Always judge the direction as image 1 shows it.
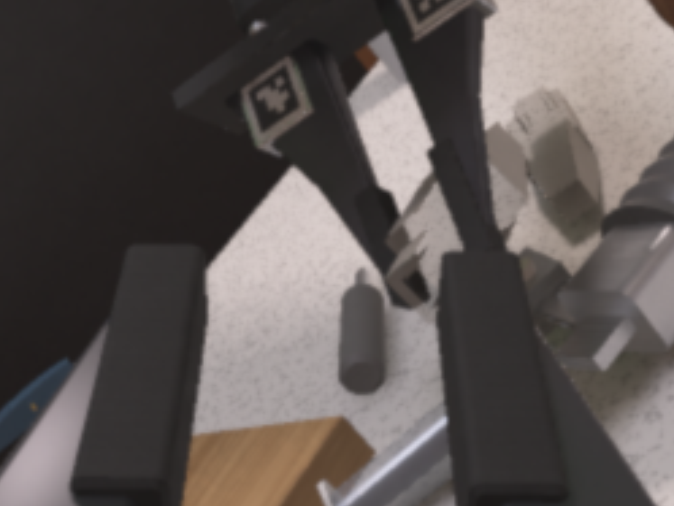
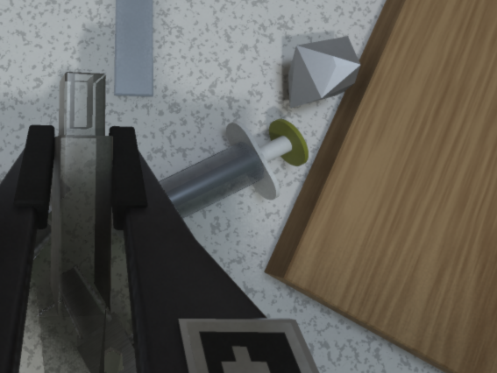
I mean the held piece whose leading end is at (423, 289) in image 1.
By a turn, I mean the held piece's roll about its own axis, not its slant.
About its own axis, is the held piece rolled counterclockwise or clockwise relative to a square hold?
counterclockwise

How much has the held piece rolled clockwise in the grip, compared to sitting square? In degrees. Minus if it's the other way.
-9.0
